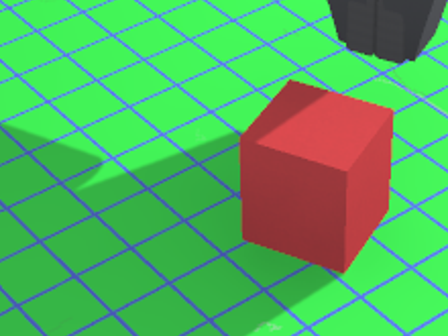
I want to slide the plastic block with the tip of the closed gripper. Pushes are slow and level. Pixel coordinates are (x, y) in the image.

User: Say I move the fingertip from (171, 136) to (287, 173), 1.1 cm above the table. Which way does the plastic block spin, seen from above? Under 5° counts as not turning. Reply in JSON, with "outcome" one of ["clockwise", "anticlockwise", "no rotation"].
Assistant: {"outcome": "no rotation"}
